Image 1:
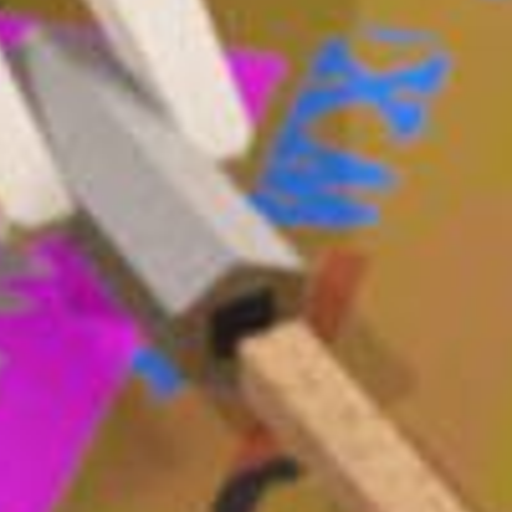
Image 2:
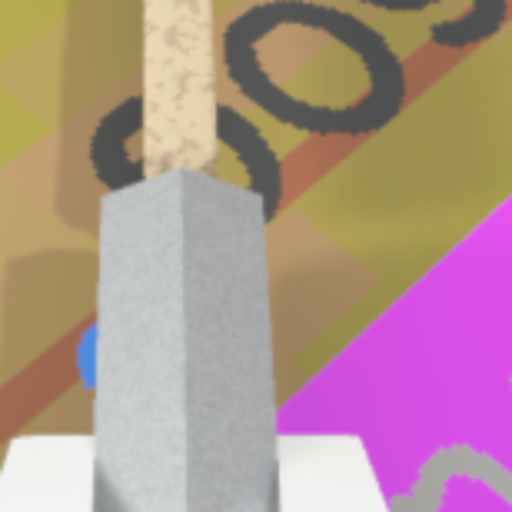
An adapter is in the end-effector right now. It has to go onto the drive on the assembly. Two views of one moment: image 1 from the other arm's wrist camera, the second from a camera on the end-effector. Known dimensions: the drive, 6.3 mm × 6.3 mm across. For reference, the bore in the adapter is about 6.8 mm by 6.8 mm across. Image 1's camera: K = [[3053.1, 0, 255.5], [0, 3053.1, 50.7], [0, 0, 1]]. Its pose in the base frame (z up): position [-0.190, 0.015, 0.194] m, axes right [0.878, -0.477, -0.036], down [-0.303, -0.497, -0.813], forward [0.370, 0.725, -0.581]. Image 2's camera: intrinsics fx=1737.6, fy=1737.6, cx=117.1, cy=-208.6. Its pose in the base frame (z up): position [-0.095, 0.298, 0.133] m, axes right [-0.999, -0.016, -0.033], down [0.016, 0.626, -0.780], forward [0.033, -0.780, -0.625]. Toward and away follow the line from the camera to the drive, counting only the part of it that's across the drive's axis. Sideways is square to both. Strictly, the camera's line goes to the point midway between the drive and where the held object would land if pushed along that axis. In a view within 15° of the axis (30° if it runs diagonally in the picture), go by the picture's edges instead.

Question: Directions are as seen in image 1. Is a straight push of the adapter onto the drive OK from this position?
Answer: Yes. It's lined up and straight, so push it straight on.
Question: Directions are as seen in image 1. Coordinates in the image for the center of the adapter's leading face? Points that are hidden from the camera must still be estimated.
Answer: (243, 325)
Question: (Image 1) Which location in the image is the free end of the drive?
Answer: (263, 349)
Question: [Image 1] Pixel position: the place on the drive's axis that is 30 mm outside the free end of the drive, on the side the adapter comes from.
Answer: (116, 174)
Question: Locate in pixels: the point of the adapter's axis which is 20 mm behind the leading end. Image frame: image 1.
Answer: (144, 208)
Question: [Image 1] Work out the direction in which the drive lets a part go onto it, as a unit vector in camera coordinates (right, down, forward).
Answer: [0.48, 0.50, -0.73]
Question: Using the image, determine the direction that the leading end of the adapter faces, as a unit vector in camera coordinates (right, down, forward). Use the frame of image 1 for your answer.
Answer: [0.48, 0.50, -0.73]
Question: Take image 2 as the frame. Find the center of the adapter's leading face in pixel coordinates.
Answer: (182, 222)
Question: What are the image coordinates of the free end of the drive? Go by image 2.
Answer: (181, 186)
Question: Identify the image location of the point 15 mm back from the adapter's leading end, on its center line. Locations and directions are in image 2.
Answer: (184, 378)
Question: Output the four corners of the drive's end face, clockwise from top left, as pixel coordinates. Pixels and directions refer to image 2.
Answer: (151, 167), (211, 167), (211, 204), (152, 205)
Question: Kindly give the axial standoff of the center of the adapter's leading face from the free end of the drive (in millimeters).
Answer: 3.9
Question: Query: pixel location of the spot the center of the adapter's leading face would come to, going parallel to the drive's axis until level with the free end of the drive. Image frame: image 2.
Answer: (181, 186)
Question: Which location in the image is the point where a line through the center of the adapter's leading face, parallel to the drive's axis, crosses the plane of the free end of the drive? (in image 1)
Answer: (263, 349)
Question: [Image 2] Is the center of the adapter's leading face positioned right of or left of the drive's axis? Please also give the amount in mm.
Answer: 0.0 mm
